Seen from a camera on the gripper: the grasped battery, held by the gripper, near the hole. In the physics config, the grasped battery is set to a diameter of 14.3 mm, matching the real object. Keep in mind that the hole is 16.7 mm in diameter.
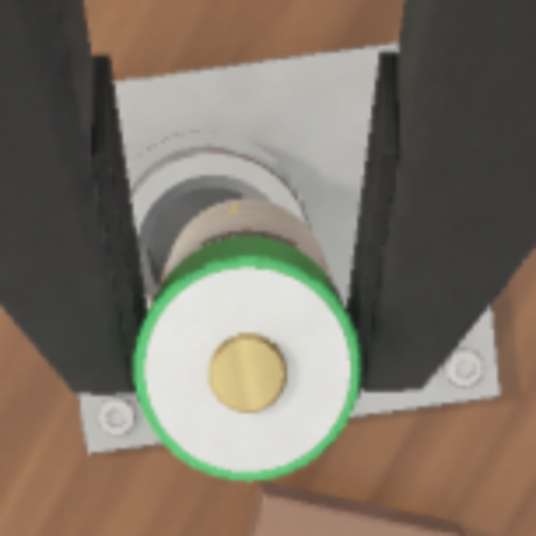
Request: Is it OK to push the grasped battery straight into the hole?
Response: Not yet. Tilt the grasped battery's rear end 3 deg right, pivoting on its tip. Move the grasped battery 1 mm left and 3 mm toward the bottom of the picture. Then guide it straight in.
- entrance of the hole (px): [213, 254]
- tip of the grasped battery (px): [246, 279]
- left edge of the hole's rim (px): [147, 254]
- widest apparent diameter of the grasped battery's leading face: 161 px
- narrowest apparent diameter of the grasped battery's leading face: 158 px
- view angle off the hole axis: 5 deg
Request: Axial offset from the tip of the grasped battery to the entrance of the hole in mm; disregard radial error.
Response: Can't tell exactly when looking along the axis: roughly 66 to 90 mm. A look from the side would help.
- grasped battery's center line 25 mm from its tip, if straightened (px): [262, 308]
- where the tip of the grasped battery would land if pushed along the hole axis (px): [220, 231]
